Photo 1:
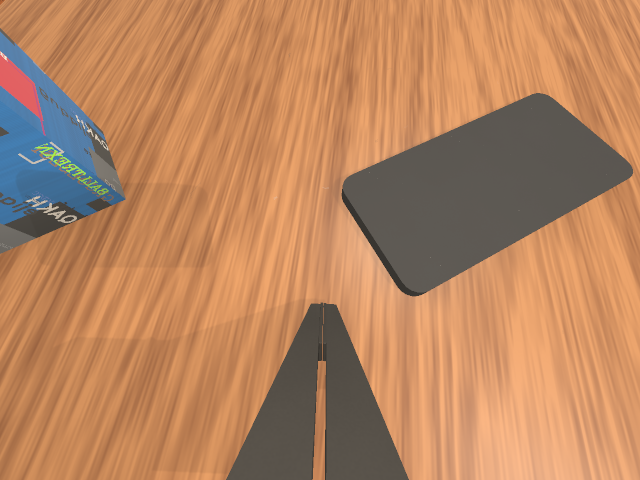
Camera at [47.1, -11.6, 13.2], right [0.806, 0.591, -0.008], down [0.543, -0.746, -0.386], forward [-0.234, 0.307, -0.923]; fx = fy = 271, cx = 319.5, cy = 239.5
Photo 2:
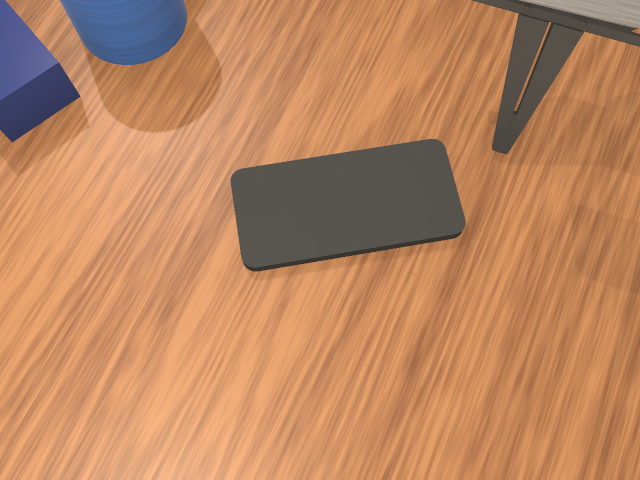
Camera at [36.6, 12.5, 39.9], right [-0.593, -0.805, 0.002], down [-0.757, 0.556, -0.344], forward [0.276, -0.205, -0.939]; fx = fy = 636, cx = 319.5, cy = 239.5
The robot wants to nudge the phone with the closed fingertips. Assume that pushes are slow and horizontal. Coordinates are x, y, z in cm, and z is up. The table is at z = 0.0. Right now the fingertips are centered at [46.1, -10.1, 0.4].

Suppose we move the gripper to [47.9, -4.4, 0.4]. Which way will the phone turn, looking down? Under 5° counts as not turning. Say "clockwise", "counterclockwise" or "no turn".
no turn

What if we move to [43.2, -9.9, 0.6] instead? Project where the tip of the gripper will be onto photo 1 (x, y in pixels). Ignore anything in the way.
[277, 270]
